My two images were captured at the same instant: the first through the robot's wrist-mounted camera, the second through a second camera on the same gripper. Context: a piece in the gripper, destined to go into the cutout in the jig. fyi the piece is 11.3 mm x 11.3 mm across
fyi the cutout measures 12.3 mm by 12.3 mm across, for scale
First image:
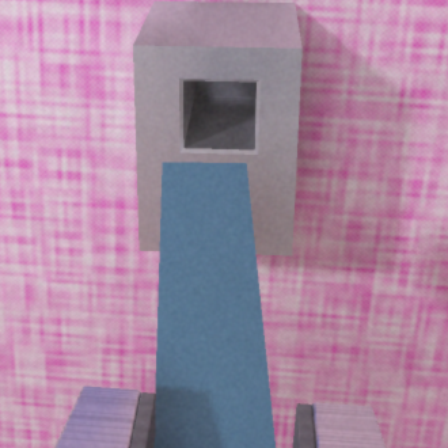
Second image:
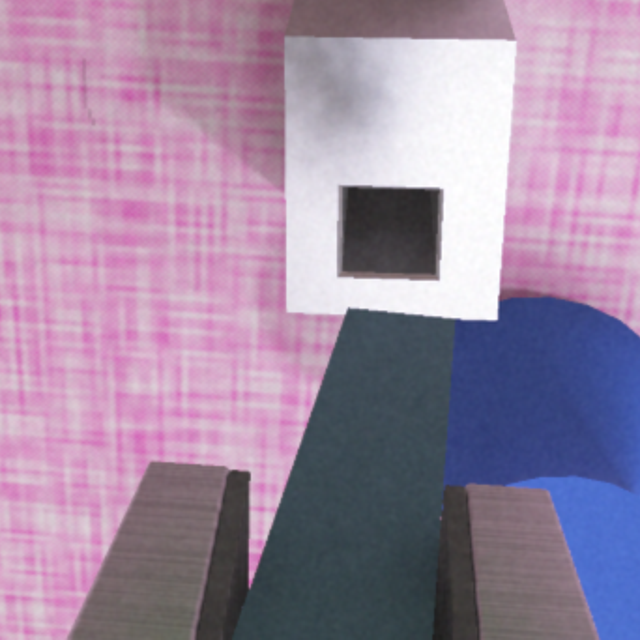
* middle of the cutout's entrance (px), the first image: (219, 117)
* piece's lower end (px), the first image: (203, 195)
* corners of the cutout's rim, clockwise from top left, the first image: (182, 81), (256, 83), (254, 151), (183, 149)
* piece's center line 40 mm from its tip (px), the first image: (211, 442)
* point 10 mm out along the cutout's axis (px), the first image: (216, 139)
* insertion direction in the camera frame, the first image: [0.07, -0.39, 0.92]
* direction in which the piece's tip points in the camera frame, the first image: [-0.01, -0.58, 0.82]
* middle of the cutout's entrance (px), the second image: (389, 233)
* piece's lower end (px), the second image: (397, 363)
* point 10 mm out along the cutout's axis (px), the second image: (389, 271)
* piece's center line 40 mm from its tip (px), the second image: (359, 561)
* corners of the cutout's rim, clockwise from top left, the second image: (342, 189), (439, 191), (435, 277), (341, 273)
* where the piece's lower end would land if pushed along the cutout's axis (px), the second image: (396, 232)
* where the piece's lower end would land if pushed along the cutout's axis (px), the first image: (213, 118)

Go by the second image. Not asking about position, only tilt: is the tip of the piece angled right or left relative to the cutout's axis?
right

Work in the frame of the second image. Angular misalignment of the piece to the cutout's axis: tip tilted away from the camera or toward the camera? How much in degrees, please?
away, 12.6°
